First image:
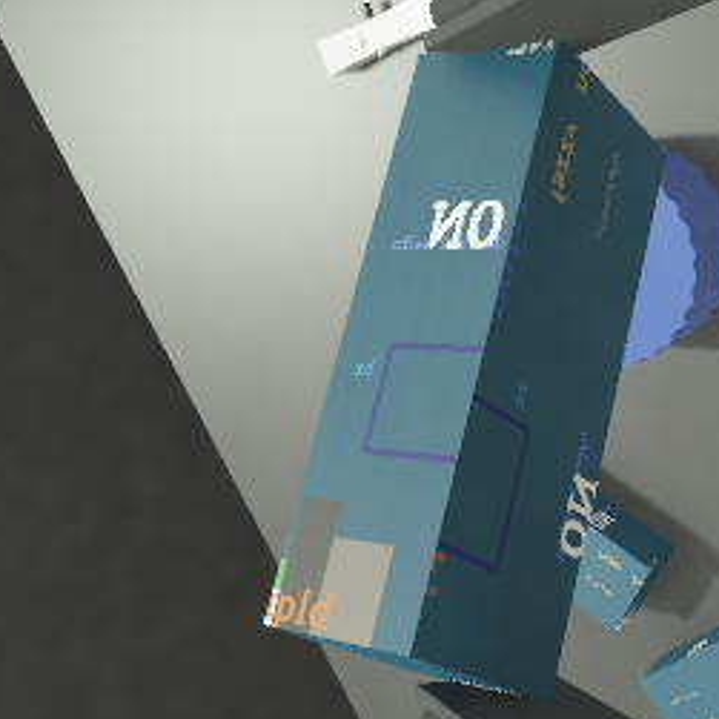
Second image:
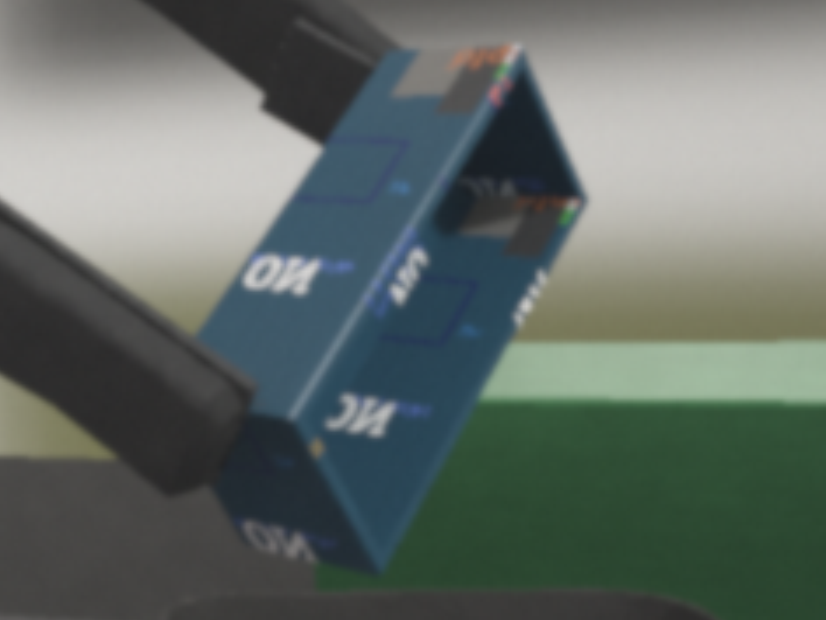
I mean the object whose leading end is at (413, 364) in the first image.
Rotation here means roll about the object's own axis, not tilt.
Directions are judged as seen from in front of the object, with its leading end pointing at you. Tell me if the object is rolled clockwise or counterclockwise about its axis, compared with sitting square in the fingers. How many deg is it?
counterclockwise, 21.2°
